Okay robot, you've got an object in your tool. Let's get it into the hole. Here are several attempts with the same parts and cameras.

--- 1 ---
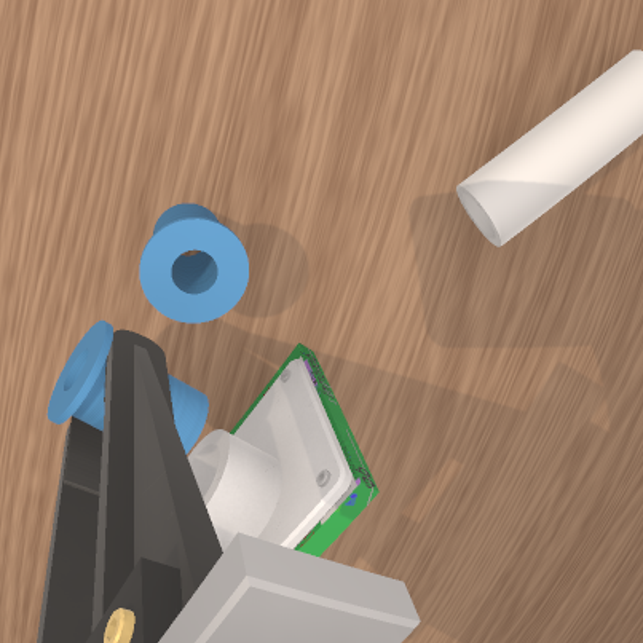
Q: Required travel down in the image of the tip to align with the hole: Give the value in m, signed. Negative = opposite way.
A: 0.010
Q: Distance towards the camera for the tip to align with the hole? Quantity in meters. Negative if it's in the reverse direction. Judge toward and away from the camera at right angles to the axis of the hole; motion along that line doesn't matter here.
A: -0.001

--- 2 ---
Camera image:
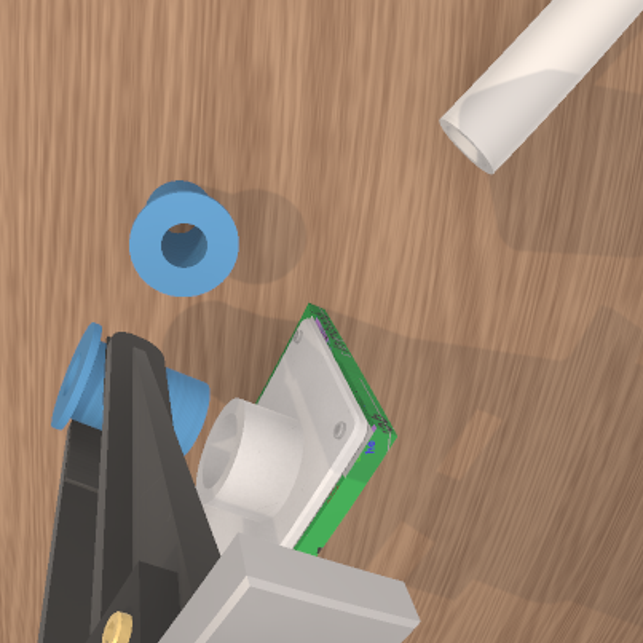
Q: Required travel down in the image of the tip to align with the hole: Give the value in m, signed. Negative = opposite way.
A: 0.005
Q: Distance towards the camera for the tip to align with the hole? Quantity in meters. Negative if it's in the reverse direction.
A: -0.002

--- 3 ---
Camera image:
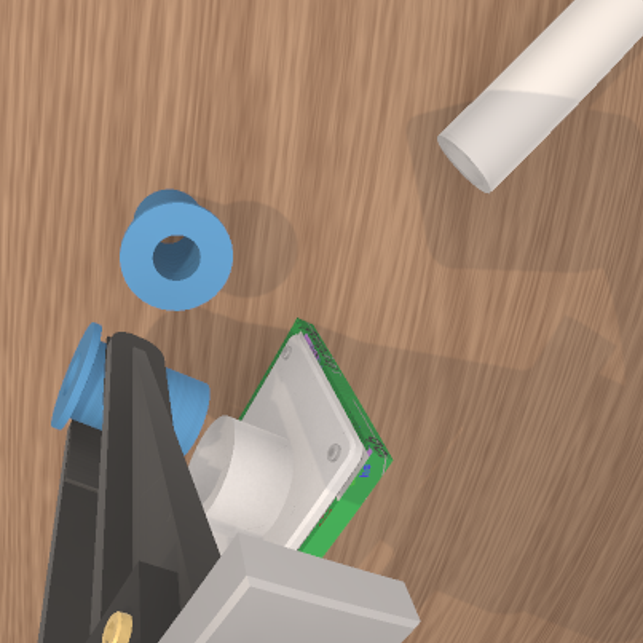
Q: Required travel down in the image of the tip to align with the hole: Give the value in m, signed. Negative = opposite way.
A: 0.010
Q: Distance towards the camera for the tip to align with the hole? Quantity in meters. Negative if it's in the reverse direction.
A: 0.002

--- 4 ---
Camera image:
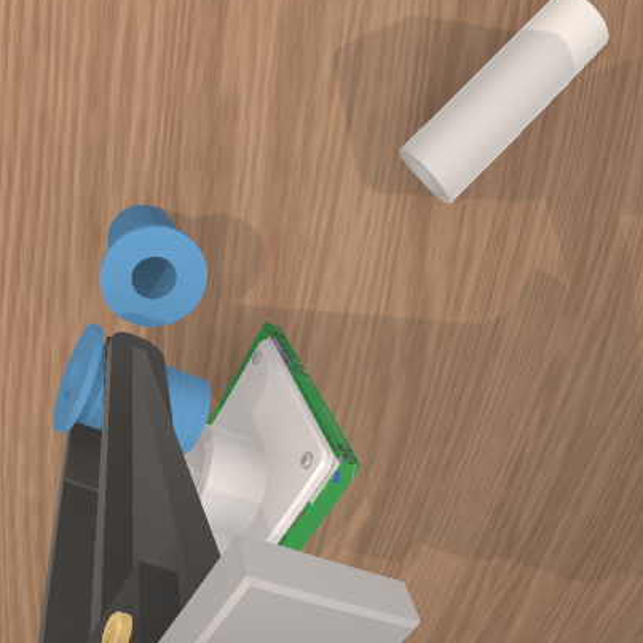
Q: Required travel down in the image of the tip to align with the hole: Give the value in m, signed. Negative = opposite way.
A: 0.014
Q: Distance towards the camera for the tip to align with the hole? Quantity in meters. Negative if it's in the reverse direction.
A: -0.009

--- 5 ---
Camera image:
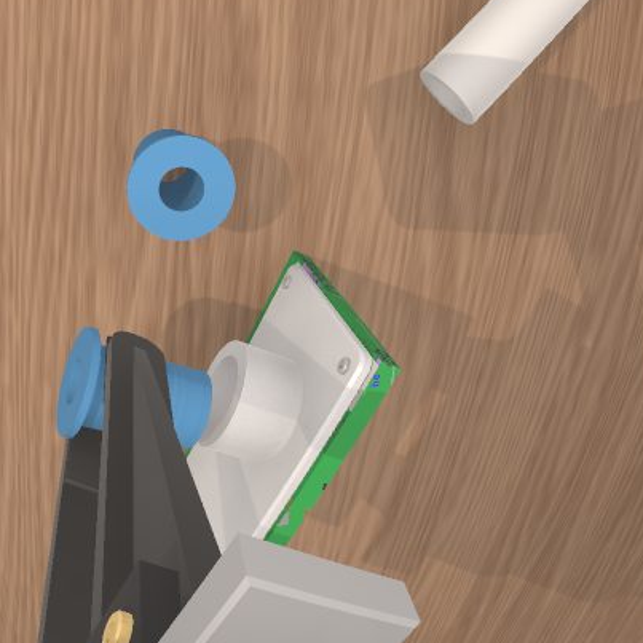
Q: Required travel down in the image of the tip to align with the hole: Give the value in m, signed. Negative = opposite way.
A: -0.006
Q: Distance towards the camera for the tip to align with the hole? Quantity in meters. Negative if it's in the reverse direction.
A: -0.002

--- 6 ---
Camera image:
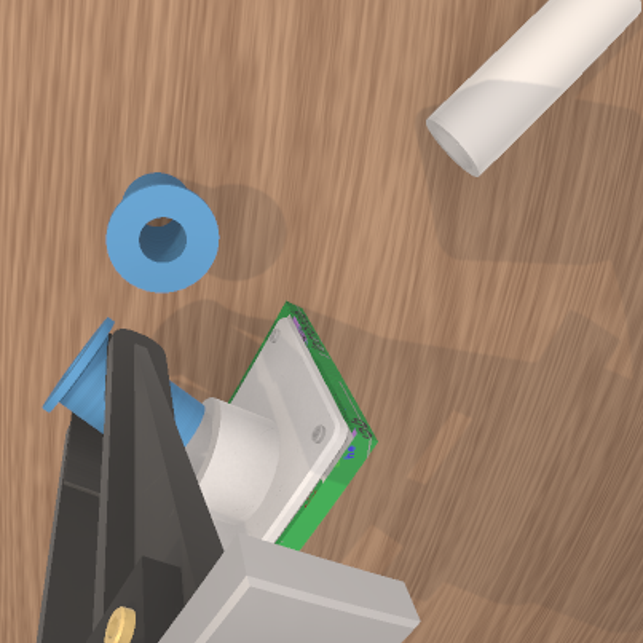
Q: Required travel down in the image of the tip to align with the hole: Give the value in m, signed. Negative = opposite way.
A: 0.002
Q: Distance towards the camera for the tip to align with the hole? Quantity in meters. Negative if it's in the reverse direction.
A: -0.001
